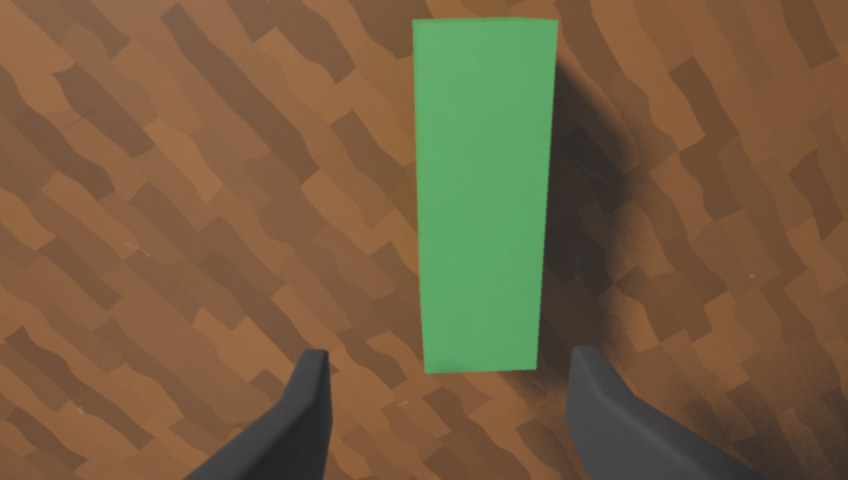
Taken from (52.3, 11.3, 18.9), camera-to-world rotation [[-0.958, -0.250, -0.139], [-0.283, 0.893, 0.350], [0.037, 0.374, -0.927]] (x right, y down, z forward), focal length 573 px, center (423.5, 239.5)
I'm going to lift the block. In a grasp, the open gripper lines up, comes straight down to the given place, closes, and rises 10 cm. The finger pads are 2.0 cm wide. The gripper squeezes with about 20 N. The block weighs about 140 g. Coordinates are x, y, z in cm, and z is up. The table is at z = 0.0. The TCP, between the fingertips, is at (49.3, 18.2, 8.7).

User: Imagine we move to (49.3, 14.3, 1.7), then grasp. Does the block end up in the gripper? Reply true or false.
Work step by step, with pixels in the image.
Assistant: Open fingertips: (386, 142) and (554, 142)
Their height above the table: 1.7 cm
Way in: clear.
The fingers overlap it by 3.3 cm from their tips.
Width at the pads: 3.1 cm
Once gripped, the pads press on it head-on.
Weight: about 140 g
Center of mass: (472, 188), 1.2 cm horizontally from the middle of where it's gripped
The pads can hold that.
Answer: true

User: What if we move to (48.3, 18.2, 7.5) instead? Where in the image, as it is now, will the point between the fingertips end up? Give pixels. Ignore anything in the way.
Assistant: (483, 365)

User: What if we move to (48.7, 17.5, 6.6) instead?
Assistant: (472, 314)

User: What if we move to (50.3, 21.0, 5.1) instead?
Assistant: (375, 380)

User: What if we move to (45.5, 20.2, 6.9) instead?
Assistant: (559, 439)

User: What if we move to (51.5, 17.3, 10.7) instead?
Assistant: (351, 390)

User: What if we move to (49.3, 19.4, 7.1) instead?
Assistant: (430, 386)
